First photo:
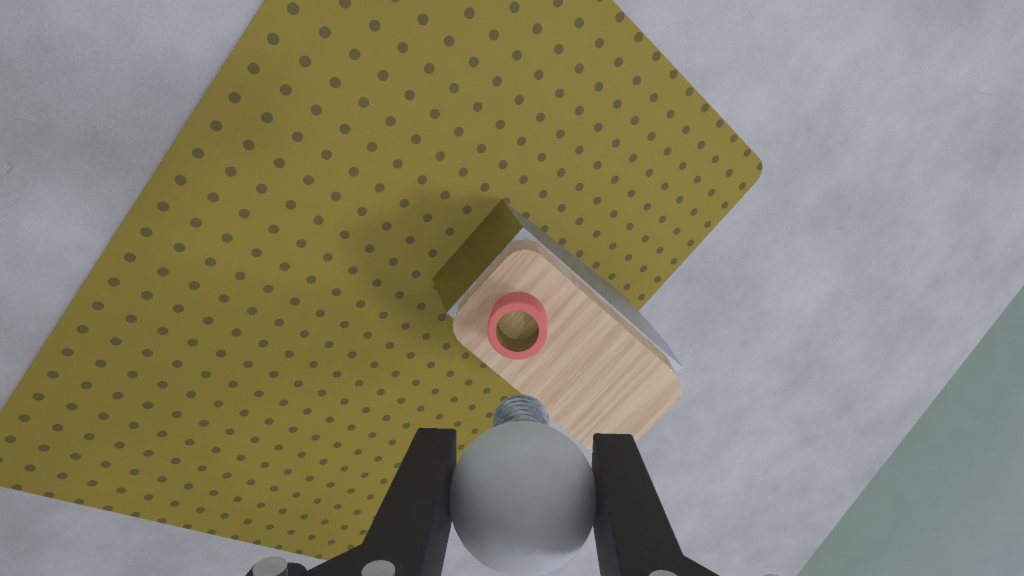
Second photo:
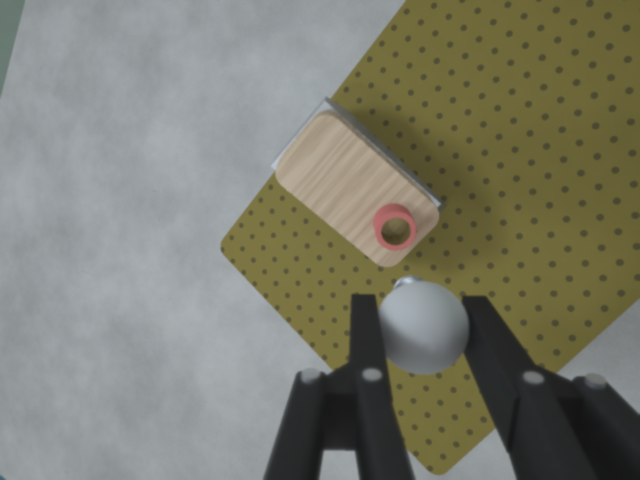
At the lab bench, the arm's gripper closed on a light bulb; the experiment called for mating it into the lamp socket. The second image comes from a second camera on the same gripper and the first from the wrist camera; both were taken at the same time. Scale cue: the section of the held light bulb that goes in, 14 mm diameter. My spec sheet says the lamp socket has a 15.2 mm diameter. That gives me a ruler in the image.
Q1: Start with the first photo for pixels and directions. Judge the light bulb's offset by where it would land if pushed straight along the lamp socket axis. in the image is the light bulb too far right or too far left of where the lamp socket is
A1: too far right

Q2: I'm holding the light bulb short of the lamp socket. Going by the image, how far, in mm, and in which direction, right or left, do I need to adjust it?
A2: 2.4 mm, left

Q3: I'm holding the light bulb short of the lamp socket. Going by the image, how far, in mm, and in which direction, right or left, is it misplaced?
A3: 2.4 mm, right

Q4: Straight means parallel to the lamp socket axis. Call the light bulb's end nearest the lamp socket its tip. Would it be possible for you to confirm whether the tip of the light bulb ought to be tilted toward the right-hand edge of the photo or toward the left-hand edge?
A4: It ought to be tilted toward the right-hand edge.

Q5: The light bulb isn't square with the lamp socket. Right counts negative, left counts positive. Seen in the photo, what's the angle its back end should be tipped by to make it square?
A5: 2°

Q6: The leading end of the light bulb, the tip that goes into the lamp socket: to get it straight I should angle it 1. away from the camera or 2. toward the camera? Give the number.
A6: 1

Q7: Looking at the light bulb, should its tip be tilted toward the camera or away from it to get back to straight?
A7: away
